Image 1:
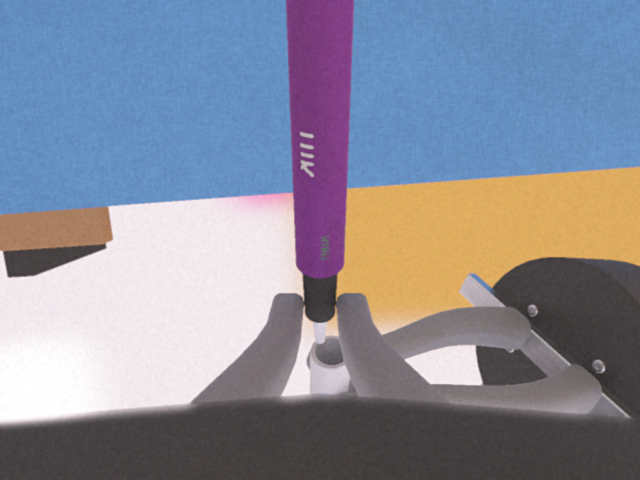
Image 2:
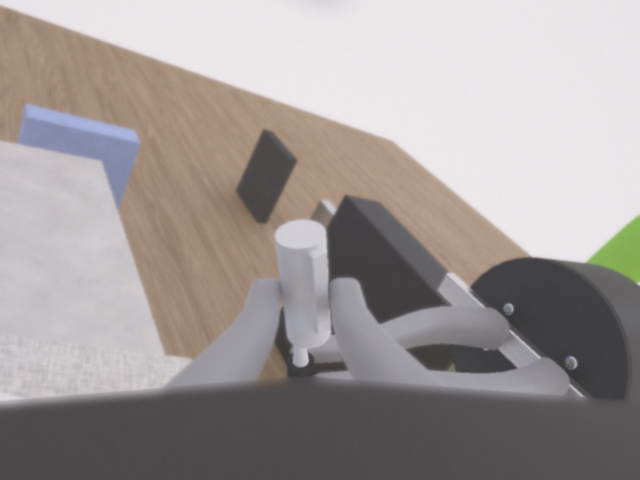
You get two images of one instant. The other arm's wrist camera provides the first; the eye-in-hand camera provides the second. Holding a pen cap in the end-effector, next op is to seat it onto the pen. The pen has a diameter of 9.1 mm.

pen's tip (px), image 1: (320, 340)
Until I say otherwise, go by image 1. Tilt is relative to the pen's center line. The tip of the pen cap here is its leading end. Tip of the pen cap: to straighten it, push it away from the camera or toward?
Away
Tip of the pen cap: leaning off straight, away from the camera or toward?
Toward
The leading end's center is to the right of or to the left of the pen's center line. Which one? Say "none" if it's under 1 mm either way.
right
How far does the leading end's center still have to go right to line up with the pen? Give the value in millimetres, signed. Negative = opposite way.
-3.3
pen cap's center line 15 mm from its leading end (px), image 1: (329, 382)
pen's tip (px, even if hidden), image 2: (299, 334)
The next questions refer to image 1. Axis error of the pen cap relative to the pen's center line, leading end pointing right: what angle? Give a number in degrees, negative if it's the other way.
1
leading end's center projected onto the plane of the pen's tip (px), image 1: (331, 343)
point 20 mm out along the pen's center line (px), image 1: (320, 384)
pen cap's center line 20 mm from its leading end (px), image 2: (304, 276)
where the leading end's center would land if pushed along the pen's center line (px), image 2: (309, 340)
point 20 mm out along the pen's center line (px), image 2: (298, 280)
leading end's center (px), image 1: (331, 351)
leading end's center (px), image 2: (309, 332)
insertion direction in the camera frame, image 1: [0.00, -0.80, -0.60]
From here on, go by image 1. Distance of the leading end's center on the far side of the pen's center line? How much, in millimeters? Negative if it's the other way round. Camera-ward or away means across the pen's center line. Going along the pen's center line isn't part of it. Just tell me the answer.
-1.3
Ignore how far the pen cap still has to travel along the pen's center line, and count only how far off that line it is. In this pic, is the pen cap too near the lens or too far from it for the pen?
Too near
